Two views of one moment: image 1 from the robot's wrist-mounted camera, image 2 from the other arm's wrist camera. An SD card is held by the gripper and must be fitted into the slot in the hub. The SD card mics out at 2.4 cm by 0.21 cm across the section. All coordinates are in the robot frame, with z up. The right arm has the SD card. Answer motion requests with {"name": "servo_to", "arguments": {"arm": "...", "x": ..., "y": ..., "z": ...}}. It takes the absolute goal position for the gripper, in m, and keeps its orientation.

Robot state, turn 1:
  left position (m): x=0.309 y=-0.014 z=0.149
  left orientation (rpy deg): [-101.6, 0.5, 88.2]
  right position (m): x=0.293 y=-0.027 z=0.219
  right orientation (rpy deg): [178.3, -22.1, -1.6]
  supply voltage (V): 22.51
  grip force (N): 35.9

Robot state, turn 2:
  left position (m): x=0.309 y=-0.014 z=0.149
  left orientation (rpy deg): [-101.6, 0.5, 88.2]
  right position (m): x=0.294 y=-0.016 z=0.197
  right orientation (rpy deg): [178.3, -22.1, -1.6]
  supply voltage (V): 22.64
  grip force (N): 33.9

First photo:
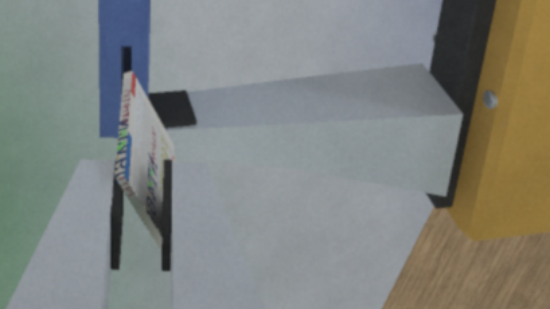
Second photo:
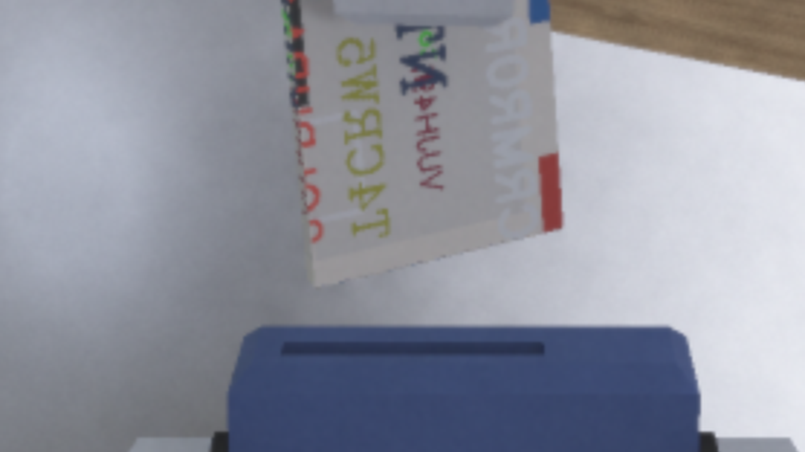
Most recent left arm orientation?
[-101.6, 0.5, 88.2]
